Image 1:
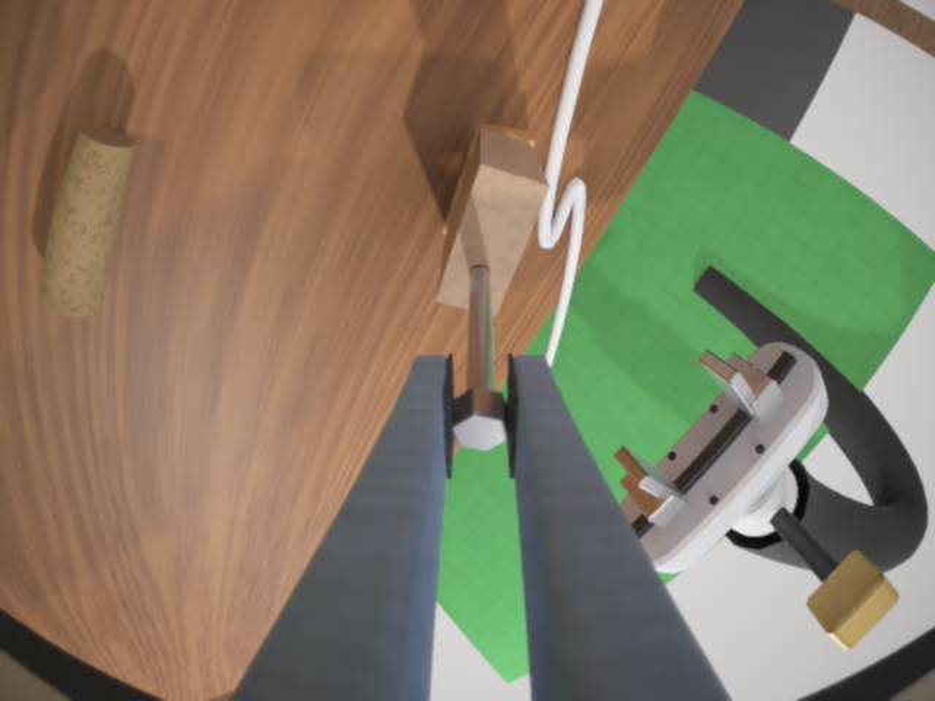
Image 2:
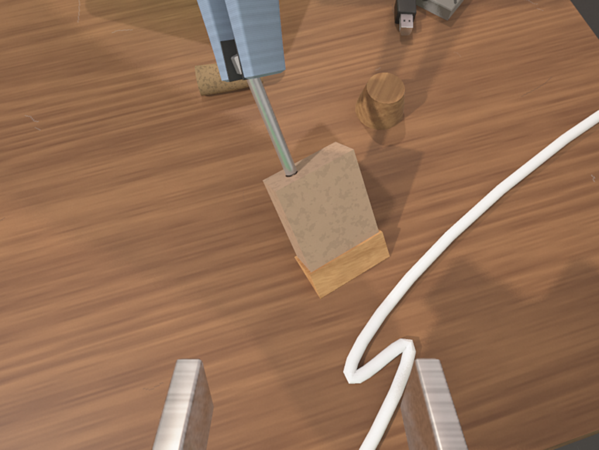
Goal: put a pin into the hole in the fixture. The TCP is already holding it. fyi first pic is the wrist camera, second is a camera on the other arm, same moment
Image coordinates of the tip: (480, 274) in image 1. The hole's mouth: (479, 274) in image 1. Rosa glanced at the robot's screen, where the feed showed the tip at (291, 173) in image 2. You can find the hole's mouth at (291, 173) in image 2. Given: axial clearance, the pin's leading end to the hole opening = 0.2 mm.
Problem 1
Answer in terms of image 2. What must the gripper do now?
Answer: It's lined up and straight, so guide it straight in.
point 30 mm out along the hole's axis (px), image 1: (479, 340)
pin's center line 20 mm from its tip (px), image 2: (276, 135)
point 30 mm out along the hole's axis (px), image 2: (267, 115)
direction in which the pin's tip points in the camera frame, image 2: [0.34, 0.80, 0.50]
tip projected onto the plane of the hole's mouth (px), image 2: (291, 173)
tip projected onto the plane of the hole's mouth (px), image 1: (480, 273)
